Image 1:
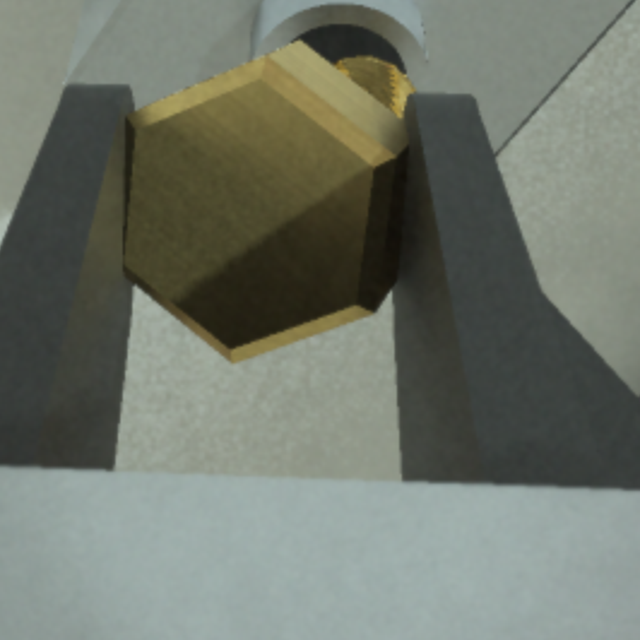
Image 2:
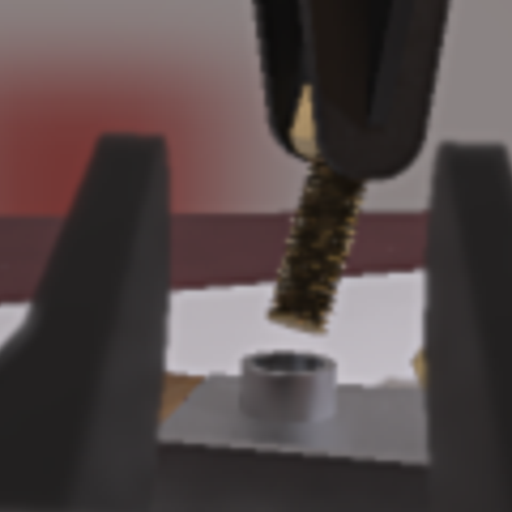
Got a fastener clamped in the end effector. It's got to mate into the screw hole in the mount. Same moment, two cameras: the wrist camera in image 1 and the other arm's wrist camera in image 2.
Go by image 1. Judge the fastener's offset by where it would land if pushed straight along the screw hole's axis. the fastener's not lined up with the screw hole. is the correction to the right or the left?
to the left
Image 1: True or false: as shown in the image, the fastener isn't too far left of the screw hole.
True
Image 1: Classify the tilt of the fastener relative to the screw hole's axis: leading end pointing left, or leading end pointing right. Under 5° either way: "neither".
Right
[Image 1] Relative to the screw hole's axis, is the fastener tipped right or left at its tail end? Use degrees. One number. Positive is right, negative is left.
-11
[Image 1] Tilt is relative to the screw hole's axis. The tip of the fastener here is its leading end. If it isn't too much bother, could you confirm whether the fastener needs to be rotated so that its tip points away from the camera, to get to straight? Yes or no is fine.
No
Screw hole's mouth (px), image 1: [338, 84]
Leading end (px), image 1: [363, 119]
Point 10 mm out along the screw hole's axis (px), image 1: [341, 150]
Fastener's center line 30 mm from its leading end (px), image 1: [271, 195]
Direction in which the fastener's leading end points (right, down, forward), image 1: [0.28, -0.20, 0.94]
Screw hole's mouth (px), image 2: [288, 362]
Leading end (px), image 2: [295, 326]
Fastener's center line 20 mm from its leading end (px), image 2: [331, 200]
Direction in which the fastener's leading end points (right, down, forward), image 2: [-0.28, 0.95, -0.15]
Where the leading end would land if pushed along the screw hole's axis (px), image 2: [294, 365]
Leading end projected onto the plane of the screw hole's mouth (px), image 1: [360, 81]
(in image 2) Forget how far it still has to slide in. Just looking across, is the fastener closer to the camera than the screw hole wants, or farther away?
closer
